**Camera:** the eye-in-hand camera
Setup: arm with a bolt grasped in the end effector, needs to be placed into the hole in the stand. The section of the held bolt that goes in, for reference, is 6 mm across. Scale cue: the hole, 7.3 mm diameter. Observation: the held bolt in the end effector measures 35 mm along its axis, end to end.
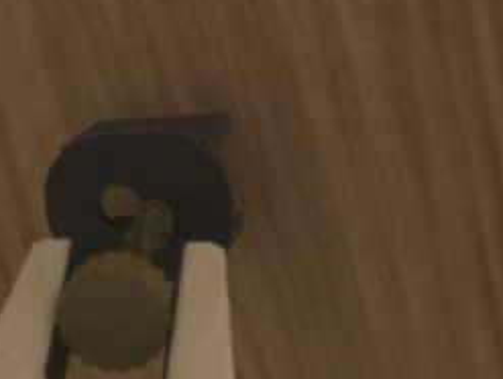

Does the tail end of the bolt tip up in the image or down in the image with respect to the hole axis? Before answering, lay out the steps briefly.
Leading end at (154, 217)
30 mm back along its center line: (120, 304)
If it were straight, that would be at (88, 291)
The difference has a component of 11.1 px down in the image
At about 7.19 px/mm, that's 11.1 / 7.19 = 1.5 mm
Its tail end leans asin(1.5 / 30) = 3° that way, so its leading end points up in the image
Answer: Down
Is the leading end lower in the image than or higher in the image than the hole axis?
Lower
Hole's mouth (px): (120, 207)
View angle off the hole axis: 26 deg
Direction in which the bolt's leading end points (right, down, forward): [0.08, -0.41, 0.91]
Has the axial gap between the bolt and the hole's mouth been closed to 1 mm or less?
Yes
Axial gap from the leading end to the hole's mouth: 0.5 mm
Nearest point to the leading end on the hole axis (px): (119, 208)
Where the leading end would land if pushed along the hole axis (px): (155, 216)
